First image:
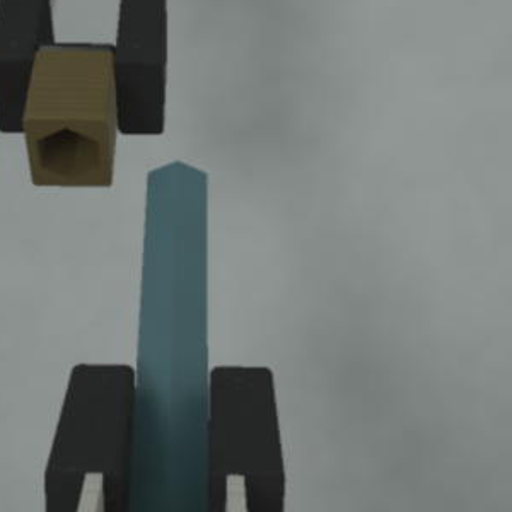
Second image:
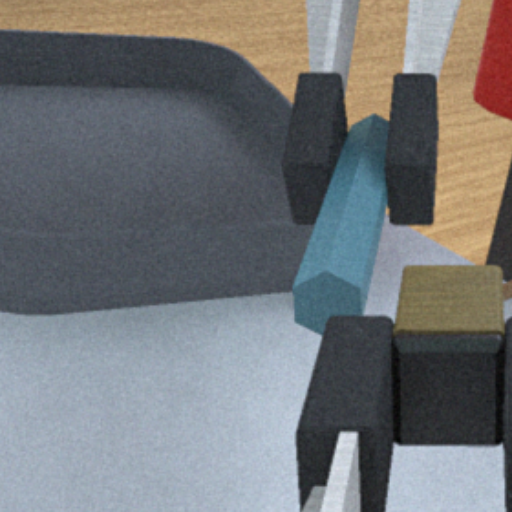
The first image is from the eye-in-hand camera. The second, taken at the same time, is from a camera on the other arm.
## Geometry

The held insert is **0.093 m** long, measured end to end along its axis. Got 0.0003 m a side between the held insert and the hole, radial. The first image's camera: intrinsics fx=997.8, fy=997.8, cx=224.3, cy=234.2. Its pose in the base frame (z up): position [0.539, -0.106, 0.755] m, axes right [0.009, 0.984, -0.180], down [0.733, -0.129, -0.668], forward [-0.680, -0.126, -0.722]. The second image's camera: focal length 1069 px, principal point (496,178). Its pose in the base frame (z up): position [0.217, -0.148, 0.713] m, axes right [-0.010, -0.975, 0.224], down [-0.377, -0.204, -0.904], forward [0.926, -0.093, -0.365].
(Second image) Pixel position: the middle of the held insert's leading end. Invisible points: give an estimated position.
(327,305)
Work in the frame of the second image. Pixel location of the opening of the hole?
(452,314)
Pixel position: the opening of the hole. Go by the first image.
(68,154)
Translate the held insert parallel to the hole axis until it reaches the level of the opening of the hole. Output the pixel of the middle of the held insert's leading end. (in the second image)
(322,323)
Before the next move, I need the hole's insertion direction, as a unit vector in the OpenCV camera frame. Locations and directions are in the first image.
[-0.01, -0.74, 0.67]
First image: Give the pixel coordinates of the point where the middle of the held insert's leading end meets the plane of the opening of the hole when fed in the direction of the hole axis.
(178,162)
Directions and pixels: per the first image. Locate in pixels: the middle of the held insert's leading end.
(177,185)
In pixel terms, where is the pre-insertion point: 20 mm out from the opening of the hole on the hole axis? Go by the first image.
(59,223)
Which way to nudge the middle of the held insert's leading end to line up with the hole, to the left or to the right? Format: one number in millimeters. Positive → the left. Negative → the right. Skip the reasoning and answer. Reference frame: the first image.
23.2
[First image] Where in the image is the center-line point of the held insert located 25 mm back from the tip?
(175,277)
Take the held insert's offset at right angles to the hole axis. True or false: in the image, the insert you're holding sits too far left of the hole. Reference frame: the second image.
True
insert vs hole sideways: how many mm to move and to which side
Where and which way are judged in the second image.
22.4 mm, right
